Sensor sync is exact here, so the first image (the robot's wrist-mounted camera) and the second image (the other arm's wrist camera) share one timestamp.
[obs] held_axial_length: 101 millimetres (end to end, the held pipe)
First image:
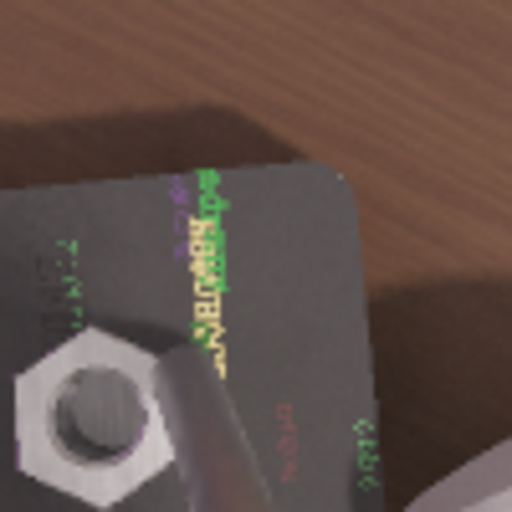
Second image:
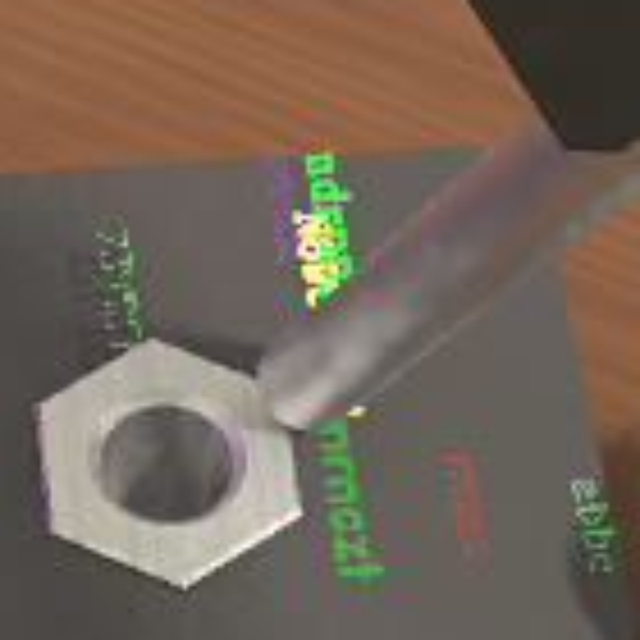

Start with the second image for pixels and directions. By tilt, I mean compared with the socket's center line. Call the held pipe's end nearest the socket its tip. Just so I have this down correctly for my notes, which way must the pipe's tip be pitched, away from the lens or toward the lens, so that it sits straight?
Toward

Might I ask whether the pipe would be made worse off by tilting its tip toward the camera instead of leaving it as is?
No

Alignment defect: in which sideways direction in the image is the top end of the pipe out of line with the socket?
Right

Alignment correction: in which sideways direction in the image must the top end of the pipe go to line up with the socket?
Left

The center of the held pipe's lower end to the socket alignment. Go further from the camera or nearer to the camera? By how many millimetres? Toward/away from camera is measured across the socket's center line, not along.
nearer, 6.5 mm

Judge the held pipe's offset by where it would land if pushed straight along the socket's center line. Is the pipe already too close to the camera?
No
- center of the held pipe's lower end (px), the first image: (184, 377)
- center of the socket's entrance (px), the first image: (96, 417)
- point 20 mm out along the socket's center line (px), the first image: (72, 433)
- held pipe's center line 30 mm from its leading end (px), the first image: (221, 478)
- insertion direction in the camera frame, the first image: [-0.06, 0.08, 1.00]
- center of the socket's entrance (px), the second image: (167, 456)
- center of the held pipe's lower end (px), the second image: (307, 380)
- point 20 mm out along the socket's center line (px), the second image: (181, 314)
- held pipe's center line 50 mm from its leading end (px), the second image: (538, 190)
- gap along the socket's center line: 3.4 mm
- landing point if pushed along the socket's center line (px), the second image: (304, 403)
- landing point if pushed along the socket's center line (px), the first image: (186, 375)

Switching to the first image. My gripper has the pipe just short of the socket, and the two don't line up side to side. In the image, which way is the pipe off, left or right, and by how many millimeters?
Right, 10.9 mm

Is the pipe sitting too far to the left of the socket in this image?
No
